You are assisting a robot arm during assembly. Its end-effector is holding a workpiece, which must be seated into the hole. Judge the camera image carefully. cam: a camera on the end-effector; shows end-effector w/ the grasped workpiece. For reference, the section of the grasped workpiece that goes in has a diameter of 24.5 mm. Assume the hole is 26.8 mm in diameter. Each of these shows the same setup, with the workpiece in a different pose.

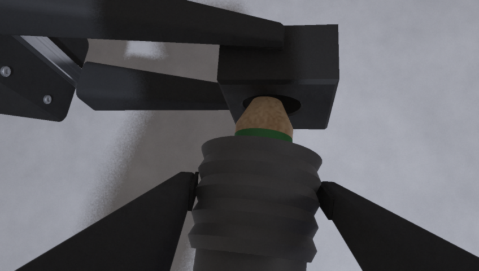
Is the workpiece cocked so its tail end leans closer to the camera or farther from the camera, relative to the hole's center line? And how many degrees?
0°
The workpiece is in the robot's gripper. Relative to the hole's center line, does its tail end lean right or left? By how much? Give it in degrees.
4° left
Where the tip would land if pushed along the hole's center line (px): (267, 99)

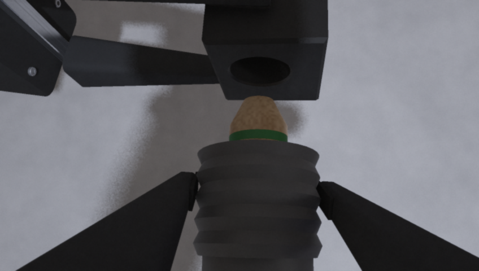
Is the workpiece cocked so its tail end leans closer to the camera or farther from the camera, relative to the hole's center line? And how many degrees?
2° farther
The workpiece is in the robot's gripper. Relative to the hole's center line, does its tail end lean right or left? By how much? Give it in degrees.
2° right
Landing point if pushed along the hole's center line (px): (259, 72)

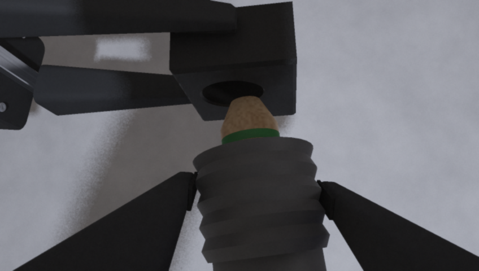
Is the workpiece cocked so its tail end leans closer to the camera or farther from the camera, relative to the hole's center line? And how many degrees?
0°
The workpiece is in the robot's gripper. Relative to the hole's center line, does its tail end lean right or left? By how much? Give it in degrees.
6° right
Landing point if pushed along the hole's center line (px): (245, 94)

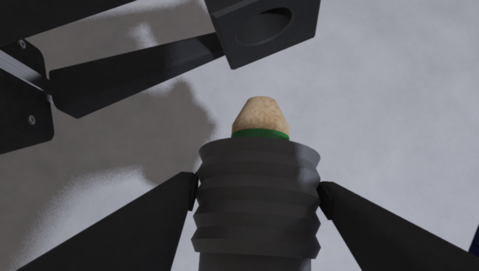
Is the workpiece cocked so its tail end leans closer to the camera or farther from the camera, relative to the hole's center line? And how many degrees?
9° closer
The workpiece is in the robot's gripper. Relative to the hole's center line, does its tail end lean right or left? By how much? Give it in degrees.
23° left
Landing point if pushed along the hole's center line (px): (236, 40)

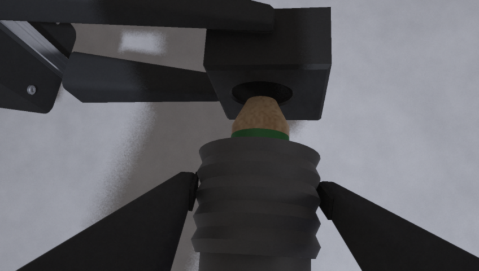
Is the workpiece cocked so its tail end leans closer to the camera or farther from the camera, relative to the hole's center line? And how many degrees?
0°
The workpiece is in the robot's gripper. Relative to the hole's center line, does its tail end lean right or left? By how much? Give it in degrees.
0°
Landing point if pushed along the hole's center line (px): (262, 95)

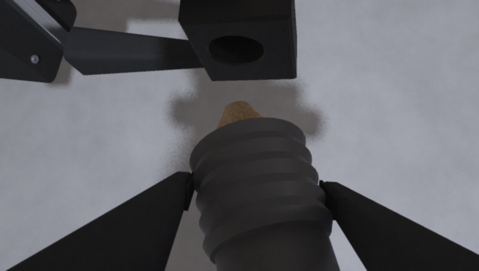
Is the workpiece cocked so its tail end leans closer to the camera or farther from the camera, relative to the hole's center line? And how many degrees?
15° closer
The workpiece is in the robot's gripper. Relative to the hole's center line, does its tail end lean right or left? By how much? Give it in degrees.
14° right
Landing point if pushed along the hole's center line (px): (240, 52)
